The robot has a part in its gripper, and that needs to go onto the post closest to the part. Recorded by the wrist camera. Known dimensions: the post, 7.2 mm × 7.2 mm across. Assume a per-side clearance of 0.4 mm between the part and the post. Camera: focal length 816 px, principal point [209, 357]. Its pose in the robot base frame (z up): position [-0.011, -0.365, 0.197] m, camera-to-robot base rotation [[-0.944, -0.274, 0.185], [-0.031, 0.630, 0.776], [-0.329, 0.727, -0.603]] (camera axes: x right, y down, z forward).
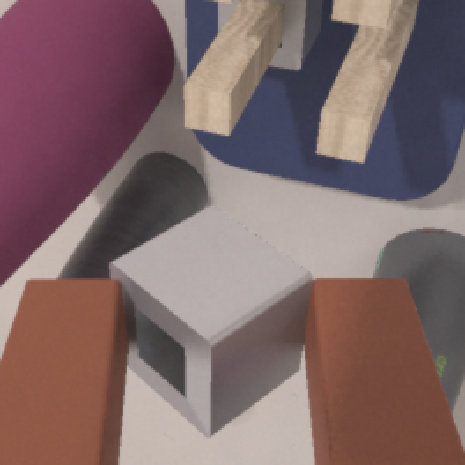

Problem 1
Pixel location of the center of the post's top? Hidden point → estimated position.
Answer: [342, 137]

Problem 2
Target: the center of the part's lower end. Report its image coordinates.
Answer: [257, 288]

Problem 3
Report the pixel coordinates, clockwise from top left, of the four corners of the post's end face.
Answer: [321, 111], [370, 121], [363, 163], [316, 153]

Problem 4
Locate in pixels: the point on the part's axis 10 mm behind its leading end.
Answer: [190, 332]

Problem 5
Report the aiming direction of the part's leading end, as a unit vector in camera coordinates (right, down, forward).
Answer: [0.74, -0.51, 0.45]

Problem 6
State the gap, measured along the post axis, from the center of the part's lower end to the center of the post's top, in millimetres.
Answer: 39.3 mm

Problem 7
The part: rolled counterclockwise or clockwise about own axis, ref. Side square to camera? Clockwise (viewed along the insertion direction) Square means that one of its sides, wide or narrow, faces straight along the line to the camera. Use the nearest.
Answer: Counterclockwise

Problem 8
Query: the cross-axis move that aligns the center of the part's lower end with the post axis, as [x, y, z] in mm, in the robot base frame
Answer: [-1.5, 5.9, 0.0]

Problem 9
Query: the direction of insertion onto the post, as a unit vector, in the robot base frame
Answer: [0.00, 0.00, -1.00]

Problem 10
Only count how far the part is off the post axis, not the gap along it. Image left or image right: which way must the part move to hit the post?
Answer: Image right

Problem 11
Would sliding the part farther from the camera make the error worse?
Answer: No

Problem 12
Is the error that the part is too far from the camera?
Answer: No

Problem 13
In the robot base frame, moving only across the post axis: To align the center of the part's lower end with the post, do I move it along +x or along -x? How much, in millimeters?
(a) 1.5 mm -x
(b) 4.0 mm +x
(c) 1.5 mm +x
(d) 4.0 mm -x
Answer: a

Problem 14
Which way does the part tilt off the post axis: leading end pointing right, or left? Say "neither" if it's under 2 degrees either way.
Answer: Right

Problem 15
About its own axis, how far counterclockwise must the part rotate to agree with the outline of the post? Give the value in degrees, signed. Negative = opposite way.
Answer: 0
